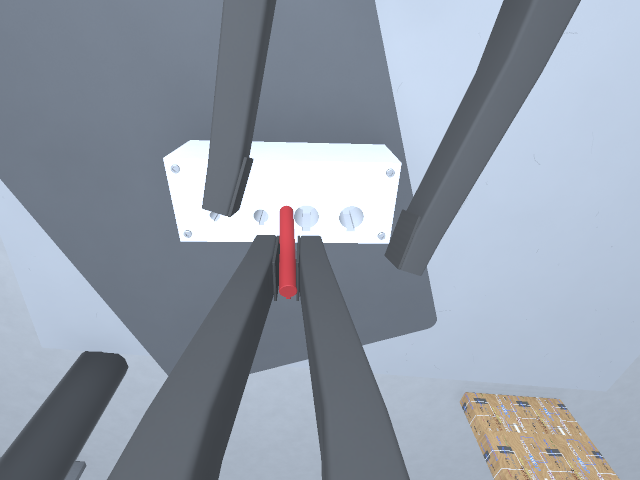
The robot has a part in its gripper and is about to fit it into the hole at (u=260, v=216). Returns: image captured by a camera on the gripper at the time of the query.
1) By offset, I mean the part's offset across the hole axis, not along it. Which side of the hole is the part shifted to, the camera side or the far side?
The camera side, 8.8 mm.
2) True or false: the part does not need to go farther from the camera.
False
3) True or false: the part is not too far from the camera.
True
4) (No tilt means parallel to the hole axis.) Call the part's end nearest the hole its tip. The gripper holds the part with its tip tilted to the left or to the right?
The tip is tilted to the left.
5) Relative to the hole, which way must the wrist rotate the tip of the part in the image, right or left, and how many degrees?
Right, 6 degrees
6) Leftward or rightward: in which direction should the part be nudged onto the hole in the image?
Leftward
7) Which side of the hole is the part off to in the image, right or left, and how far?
Right, 13.3 mm
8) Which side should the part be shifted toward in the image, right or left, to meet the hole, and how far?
Left, 13.3 mm
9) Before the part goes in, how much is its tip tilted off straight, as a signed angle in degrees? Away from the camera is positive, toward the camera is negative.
-10°
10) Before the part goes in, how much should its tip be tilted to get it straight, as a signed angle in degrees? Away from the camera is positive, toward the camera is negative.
+10°
